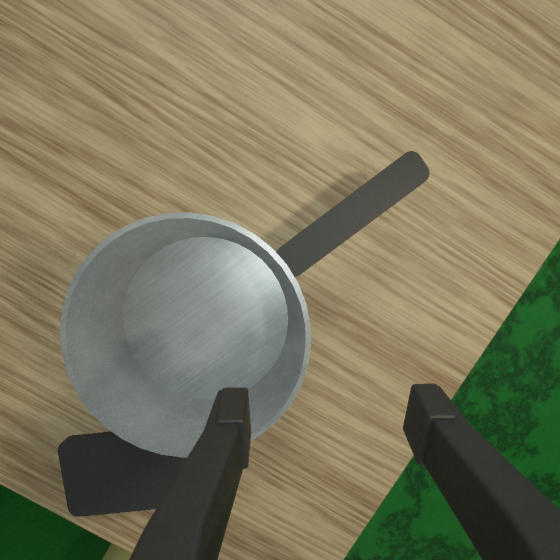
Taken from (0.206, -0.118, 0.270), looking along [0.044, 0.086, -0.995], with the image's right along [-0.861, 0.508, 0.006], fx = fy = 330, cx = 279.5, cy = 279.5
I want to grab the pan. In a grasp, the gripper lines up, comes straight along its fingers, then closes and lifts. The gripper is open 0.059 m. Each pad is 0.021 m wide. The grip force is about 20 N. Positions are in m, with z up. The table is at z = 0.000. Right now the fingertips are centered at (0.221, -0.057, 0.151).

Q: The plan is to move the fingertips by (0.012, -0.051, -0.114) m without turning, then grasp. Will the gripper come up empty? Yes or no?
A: Yes

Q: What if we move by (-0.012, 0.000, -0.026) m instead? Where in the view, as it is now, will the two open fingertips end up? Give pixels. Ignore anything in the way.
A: (277, 369) and (408, 367)

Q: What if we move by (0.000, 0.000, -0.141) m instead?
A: (264, 324) and (338, 323)

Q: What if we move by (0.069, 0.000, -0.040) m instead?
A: (139, 438) and (255, 436)
